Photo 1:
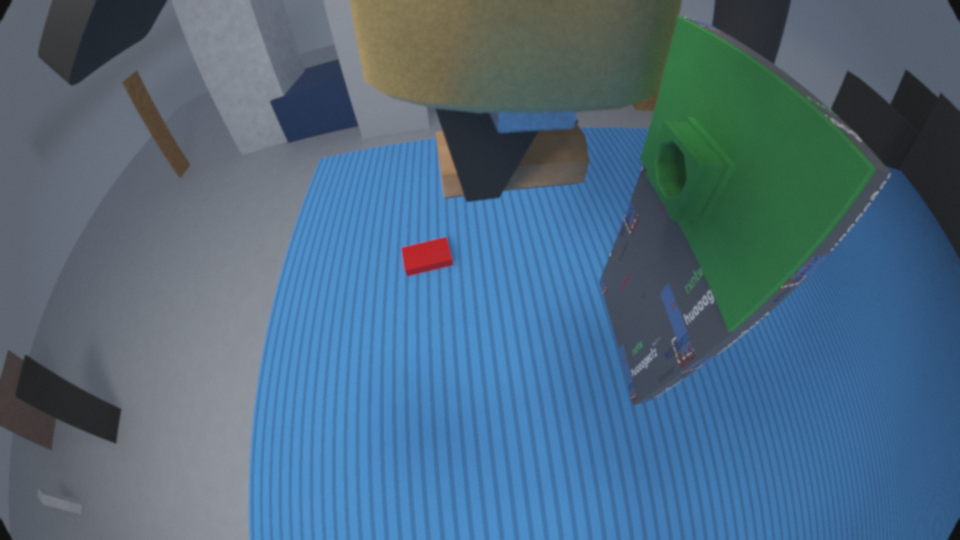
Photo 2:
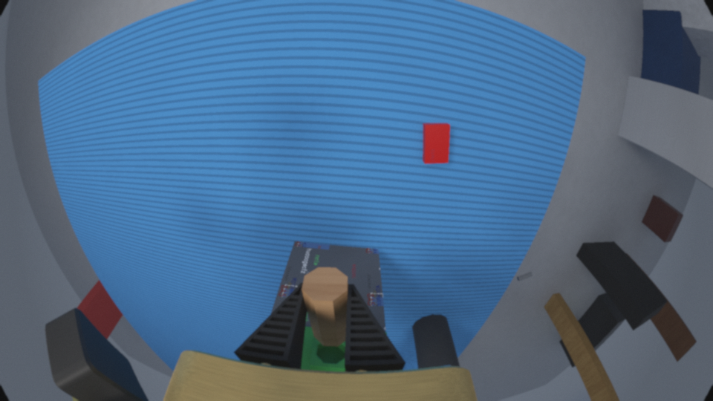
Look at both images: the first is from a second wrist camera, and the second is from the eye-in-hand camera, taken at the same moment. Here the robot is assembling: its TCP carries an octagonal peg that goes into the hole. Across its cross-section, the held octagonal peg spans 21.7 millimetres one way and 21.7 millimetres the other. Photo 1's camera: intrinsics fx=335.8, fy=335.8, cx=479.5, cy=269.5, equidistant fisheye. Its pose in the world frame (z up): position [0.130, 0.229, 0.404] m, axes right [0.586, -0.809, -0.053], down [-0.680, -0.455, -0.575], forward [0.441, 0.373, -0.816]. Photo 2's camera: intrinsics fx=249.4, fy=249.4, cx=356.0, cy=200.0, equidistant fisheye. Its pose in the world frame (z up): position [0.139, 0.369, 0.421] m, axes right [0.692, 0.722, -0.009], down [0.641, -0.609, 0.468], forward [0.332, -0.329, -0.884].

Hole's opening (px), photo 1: (669, 170)
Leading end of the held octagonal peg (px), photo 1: (574, 153)
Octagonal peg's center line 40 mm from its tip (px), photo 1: (463, 163)
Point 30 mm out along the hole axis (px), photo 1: (605, 170)
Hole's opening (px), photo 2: (331, 350)
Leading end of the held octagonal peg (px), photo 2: (331, 331)
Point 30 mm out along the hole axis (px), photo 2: (332, 331)
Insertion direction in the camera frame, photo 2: [-0.10, 0.88, 0.47]
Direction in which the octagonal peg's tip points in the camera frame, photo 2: [0.00, 0.86, 0.51]
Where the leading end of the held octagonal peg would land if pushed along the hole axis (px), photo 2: (330, 359)
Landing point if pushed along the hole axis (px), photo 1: (675, 154)
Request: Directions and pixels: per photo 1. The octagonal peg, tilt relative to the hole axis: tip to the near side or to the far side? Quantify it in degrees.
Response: Far side, 6°
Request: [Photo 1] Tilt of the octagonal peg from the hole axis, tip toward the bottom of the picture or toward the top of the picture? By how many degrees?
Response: Up, 1°
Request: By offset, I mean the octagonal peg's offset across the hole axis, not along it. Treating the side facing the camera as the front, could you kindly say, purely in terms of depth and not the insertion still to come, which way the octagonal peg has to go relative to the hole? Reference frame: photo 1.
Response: Toward the back
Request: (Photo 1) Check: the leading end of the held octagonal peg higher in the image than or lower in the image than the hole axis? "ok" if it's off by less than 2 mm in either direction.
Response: Higher
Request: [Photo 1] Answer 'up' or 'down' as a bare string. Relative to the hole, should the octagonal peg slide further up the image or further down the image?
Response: down
